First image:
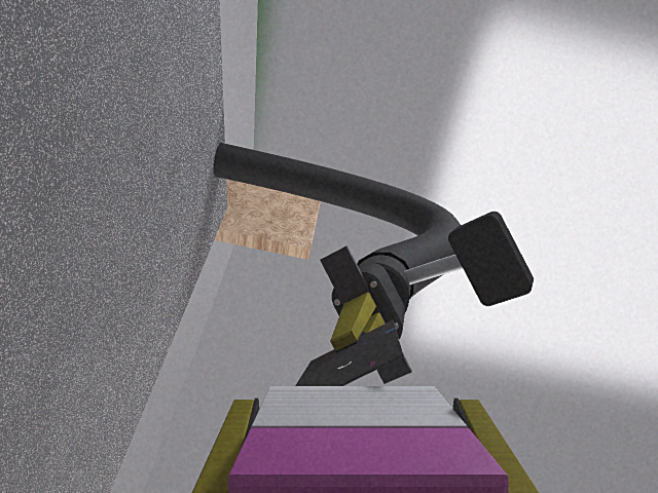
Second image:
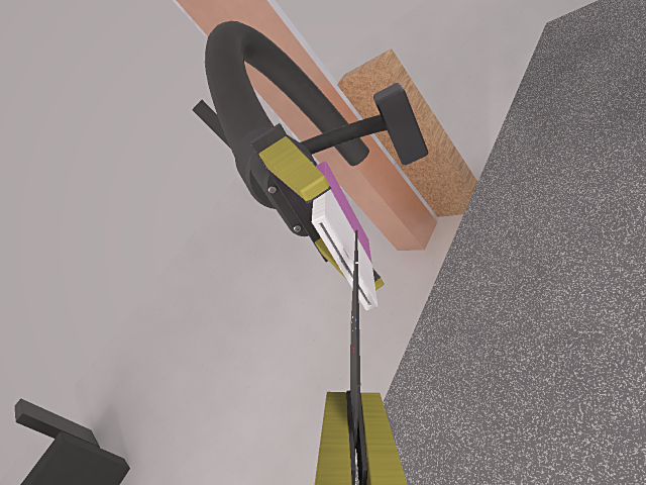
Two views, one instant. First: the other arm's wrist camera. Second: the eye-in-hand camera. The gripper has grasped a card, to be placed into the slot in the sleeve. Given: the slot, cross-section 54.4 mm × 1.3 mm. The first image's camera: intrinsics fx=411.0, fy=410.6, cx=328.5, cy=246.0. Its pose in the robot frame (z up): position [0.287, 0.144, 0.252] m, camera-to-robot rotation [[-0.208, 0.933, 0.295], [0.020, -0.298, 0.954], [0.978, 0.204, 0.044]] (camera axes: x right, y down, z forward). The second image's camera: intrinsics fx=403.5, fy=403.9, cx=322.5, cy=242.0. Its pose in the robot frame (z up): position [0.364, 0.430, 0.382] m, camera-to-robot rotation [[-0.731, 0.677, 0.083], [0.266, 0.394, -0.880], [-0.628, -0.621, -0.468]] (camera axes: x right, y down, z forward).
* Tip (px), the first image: (338, 387)
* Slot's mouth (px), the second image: (347, 267)
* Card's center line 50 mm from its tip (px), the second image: (353, 360)
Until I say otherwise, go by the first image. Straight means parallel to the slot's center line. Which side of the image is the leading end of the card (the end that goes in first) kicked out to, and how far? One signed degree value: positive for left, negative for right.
6°
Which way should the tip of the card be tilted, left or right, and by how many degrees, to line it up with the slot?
Right, 6 degrees
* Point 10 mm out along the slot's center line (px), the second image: (347, 281)
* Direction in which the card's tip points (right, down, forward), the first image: [-0.11, -0.03, -0.99]
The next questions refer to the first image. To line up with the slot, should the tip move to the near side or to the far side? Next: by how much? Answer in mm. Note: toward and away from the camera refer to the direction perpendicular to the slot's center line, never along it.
Far side, 2 mm
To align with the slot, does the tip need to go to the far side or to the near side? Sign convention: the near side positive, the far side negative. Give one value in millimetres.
-2
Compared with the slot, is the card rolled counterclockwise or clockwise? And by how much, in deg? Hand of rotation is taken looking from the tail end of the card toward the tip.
Clockwise, 27 degrees
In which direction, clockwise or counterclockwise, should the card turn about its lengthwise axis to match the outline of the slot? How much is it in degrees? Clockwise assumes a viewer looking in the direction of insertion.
Counterclockwise, 27 degrees
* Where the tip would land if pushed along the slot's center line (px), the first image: (339, 392)
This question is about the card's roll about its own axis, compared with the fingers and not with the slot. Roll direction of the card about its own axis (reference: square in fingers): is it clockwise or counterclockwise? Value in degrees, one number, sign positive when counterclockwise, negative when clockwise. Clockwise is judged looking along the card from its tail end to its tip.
0
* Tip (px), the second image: (353, 281)
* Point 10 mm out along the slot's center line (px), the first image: (350, 386)
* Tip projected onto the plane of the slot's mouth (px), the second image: (353, 273)
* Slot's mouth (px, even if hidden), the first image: (352, 395)
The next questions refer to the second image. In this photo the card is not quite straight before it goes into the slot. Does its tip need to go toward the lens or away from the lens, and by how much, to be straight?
Toward the lens, 6°
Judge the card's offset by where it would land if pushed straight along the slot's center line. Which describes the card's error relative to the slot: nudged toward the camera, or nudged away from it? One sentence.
It's nudged away from the camera.
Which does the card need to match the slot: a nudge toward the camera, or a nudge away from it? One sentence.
It needs a nudge toward the camera.
